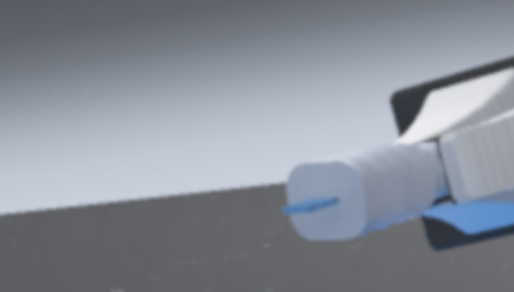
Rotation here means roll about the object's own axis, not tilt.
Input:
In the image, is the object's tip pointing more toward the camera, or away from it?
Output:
Toward

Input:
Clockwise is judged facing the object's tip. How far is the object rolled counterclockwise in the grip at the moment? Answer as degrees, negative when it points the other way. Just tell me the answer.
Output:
-9
